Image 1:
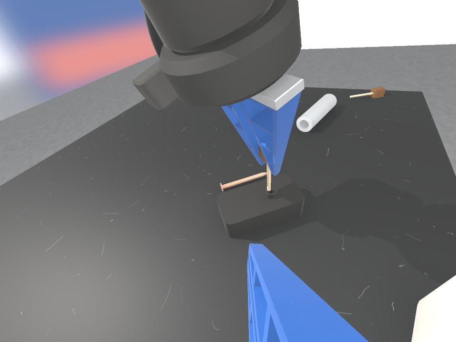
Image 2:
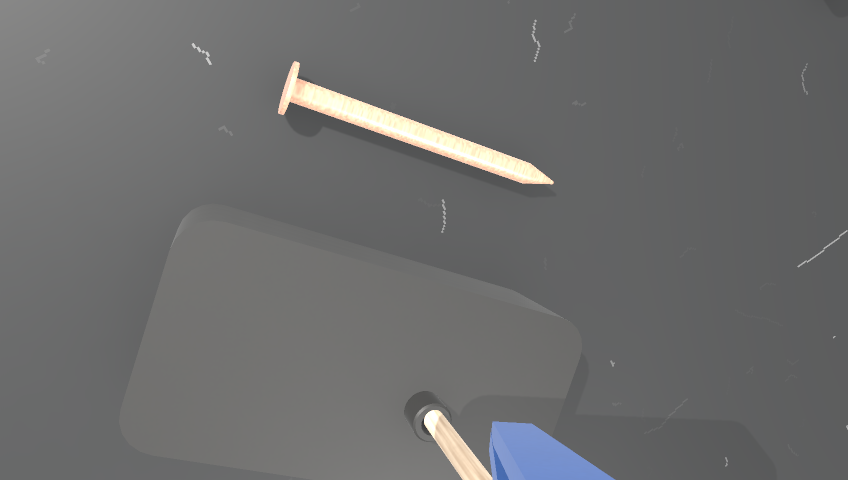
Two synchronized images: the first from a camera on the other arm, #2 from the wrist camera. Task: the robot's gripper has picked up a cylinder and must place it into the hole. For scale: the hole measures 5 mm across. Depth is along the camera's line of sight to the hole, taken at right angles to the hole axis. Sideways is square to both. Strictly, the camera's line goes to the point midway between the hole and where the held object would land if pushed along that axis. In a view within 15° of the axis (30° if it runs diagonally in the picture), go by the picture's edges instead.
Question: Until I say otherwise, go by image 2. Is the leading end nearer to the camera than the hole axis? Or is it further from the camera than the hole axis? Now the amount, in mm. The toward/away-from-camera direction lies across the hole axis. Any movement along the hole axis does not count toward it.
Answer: nearer, 2.2 mm

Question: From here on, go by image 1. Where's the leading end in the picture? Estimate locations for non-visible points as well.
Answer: (268, 189)

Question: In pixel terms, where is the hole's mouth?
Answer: (270, 191)

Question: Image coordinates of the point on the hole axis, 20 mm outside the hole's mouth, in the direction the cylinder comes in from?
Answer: (270, 178)

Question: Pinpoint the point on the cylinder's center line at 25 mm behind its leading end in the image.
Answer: (268, 172)

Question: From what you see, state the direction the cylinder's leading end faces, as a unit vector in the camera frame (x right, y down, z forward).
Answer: [0.13, 0.74, 0.66]

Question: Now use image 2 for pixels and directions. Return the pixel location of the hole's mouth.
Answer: (433, 423)

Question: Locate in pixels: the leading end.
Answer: (433, 419)

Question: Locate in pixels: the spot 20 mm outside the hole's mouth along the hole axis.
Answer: (471, 476)

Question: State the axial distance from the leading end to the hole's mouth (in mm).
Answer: 2.4 mm

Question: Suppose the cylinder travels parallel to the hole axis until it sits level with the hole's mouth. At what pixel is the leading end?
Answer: (429, 414)

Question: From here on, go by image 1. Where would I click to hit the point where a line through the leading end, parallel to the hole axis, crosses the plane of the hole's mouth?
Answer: (268, 191)
